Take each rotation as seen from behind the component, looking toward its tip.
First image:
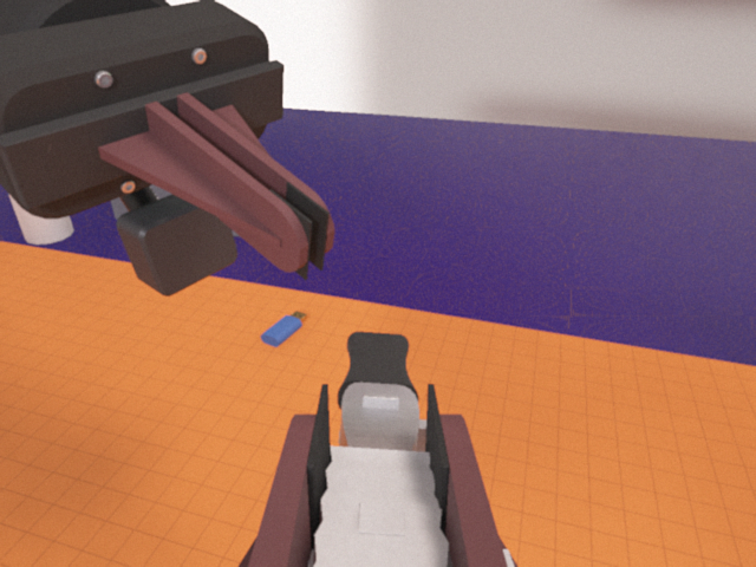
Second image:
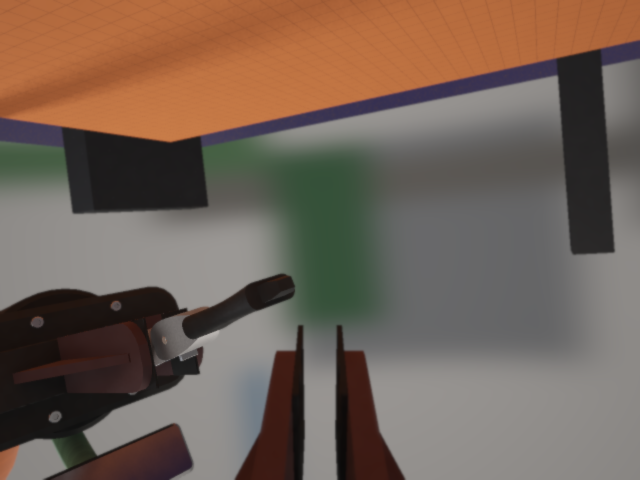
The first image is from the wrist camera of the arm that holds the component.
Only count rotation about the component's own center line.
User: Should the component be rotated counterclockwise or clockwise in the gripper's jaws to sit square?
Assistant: counterclockwise
